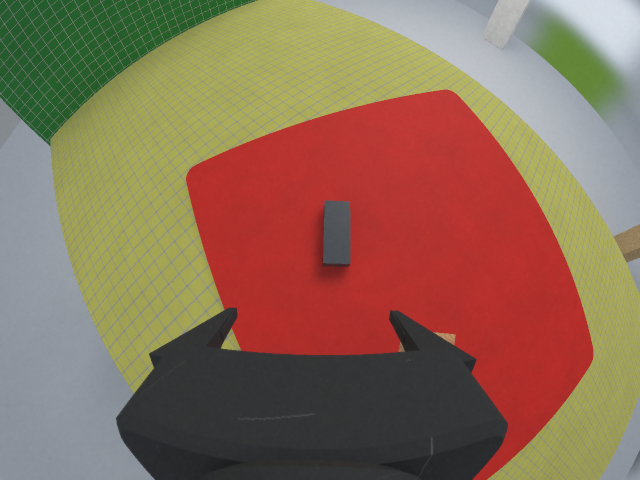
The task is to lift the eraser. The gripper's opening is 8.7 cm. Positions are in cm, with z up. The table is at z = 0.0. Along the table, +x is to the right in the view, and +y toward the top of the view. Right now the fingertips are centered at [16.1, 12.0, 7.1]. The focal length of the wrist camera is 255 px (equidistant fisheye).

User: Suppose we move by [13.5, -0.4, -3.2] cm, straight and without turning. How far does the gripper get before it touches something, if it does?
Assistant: All the way

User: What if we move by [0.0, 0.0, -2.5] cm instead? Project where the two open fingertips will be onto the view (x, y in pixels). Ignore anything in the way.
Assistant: [248, 313] and [378, 315]

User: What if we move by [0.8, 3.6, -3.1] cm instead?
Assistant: [264, 262] and [385, 264]

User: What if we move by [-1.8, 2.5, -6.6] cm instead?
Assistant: [241, 284] and [344, 287]

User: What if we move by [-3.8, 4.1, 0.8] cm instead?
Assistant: [181, 239] and [323, 242]
